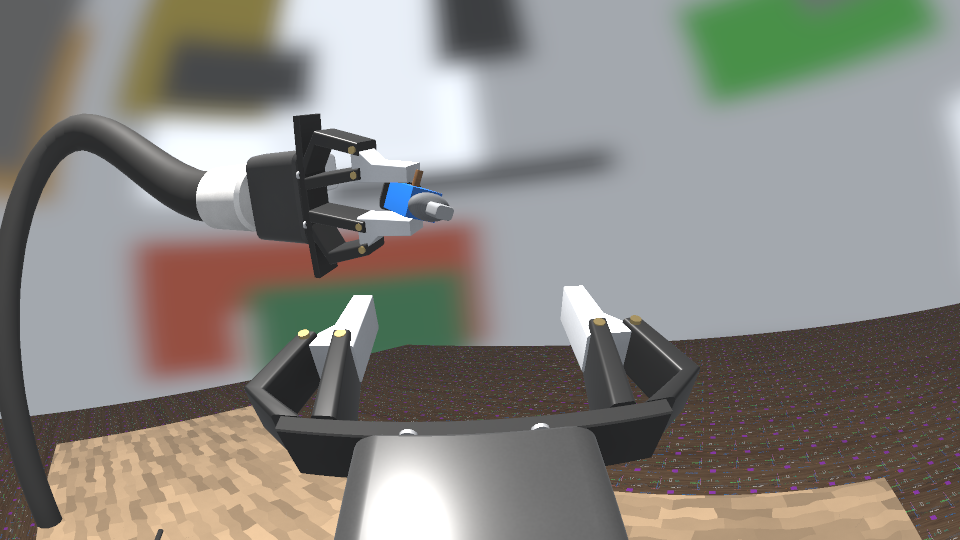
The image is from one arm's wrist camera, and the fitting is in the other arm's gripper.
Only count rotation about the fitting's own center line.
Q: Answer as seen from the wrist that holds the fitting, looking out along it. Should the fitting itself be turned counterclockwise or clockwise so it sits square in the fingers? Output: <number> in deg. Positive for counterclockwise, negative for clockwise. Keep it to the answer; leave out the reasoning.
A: -20.7
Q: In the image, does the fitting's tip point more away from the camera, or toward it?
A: Toward
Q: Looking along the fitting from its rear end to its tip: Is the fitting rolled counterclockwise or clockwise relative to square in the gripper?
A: Counterclockwise
